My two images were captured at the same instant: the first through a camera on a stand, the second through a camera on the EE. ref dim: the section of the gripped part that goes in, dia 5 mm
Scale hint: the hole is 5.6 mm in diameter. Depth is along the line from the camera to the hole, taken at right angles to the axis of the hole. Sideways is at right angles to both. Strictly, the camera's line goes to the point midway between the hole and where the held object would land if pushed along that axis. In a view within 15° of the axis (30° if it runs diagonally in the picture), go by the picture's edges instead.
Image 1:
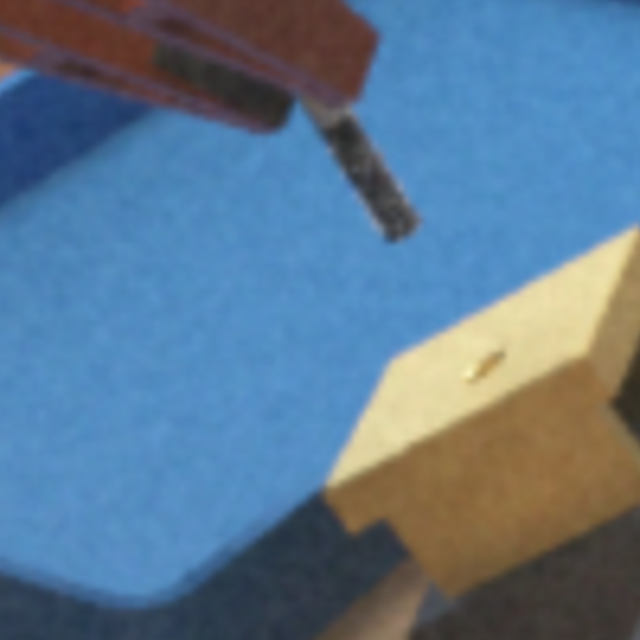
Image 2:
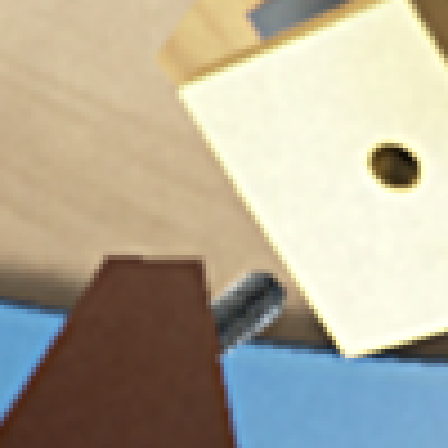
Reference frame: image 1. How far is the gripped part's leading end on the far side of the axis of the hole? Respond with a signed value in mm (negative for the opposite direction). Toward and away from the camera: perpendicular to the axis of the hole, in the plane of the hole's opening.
10

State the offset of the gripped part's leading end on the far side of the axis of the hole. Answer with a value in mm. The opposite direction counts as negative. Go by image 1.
10

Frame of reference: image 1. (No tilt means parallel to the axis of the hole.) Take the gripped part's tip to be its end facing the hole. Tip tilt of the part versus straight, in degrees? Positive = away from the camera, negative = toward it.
+7.8°

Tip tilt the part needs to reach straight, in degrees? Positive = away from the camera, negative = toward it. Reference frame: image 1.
-7.8°

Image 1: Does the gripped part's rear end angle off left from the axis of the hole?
no

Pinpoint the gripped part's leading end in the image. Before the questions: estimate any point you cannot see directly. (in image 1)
(404, 231)

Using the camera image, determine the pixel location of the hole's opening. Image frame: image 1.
(483, 367)

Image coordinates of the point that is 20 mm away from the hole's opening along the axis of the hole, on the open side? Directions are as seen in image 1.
(380, 228)

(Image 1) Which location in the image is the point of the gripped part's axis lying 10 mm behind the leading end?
(359, 161)

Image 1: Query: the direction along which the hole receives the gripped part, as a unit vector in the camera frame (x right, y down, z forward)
[0.59, 0.76, 0.27]

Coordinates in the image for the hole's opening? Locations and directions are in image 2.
(394, 167)

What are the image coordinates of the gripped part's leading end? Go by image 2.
(265, 291)

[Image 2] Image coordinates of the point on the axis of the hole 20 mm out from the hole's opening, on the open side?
(306, 264)

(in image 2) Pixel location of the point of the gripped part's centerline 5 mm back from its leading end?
(241, 310)

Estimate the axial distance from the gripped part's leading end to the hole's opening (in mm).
16 mm

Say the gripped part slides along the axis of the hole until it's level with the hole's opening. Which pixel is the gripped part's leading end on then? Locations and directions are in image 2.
(335, 217)

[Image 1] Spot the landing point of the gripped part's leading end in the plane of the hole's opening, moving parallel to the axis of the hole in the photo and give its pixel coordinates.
(482, 337)
